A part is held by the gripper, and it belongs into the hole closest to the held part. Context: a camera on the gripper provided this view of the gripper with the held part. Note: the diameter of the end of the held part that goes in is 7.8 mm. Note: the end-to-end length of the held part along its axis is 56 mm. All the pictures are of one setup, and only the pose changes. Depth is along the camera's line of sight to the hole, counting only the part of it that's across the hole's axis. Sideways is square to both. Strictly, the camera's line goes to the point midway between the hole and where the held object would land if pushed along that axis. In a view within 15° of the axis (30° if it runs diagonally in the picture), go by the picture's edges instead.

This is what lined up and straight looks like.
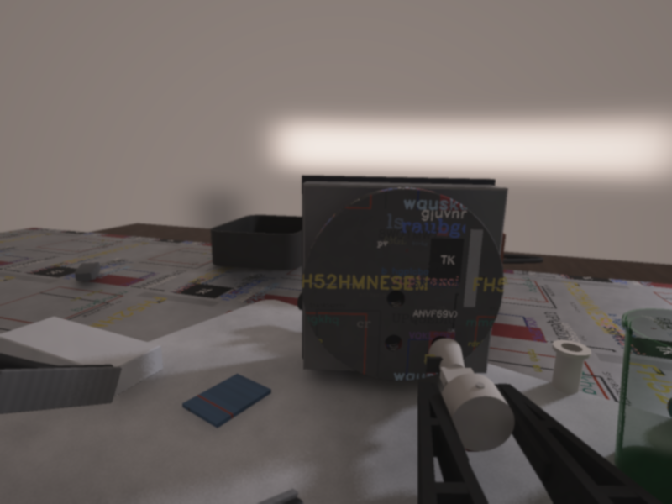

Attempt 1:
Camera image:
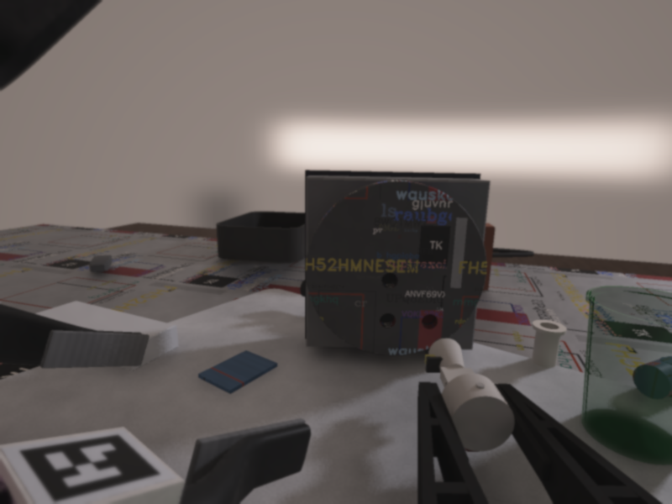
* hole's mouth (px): (429, 321)
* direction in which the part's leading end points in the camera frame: [0.01, -0.23, 0.97]

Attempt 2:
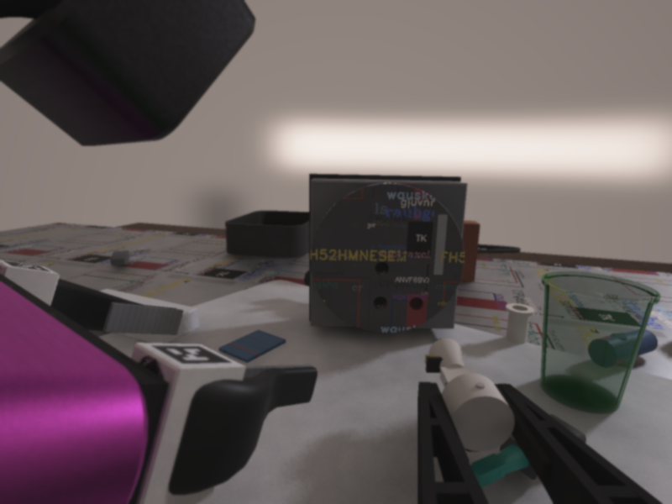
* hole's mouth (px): (416, 303)
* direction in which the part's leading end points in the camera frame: [0.01, -0.23, 0.97]

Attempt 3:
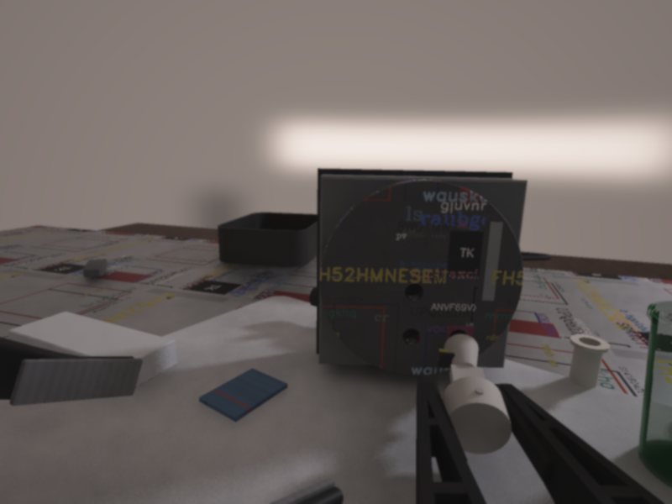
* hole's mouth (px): (458, 337)
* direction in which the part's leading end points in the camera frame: [0.17, -0.32, 0.93]

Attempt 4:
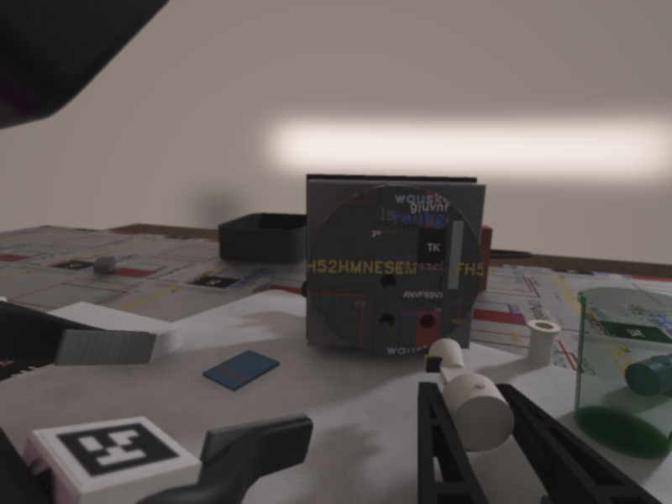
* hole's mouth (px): (427, 321)
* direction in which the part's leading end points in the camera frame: [0.01, -0.23, 0.97]

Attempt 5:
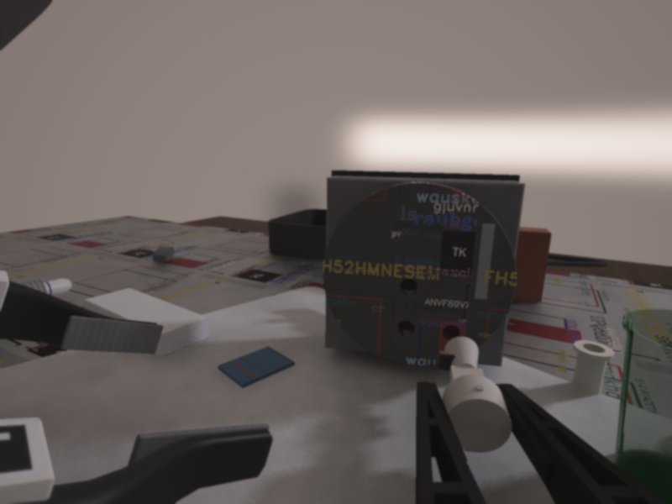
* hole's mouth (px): (451, 332)
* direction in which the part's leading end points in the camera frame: [0.18, -0.27, 0.95]

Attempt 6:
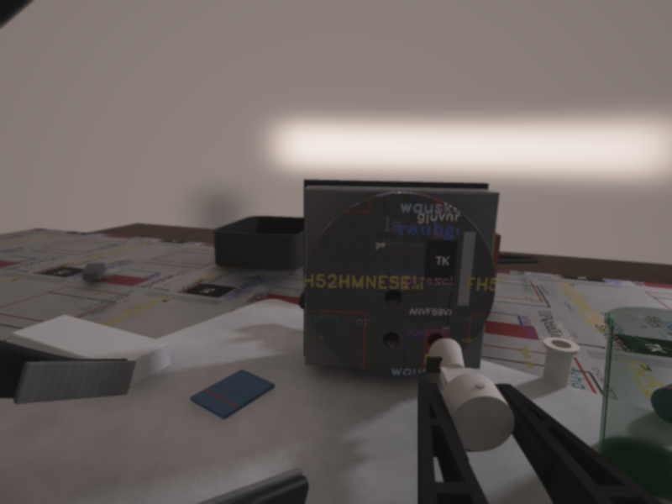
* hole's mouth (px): (435, 340)
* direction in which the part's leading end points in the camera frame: [0.01, -0.23, 0.97]

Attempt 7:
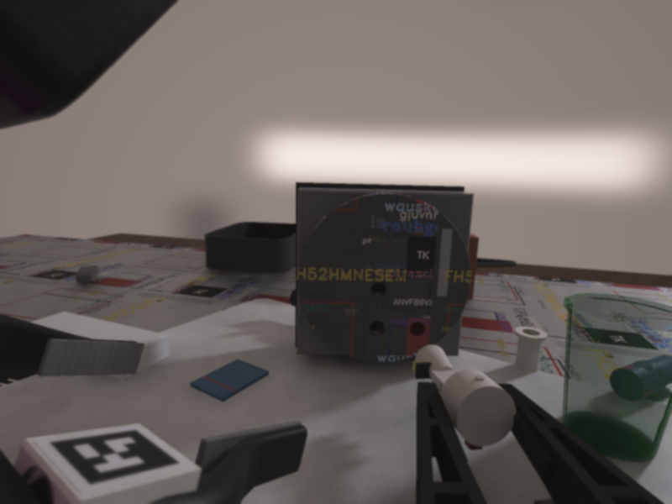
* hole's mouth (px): (417, 329)
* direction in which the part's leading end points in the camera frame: [-0.15, -0.11, 0.98]
